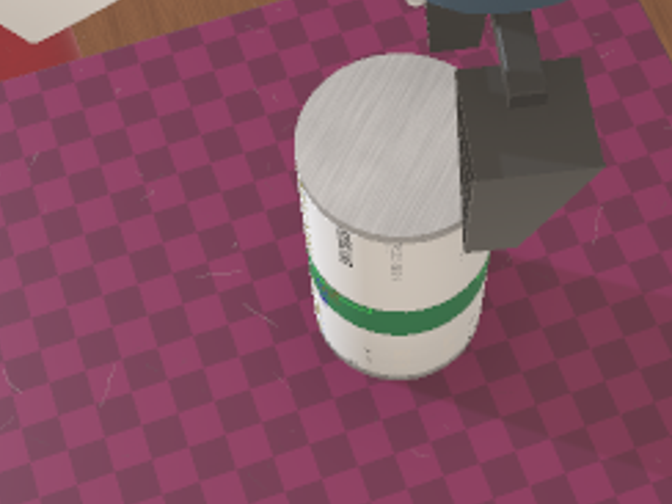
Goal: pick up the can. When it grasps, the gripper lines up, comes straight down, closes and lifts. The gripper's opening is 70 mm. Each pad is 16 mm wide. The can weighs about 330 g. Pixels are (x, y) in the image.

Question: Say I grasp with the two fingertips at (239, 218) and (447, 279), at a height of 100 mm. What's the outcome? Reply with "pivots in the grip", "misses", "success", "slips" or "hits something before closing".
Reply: slips
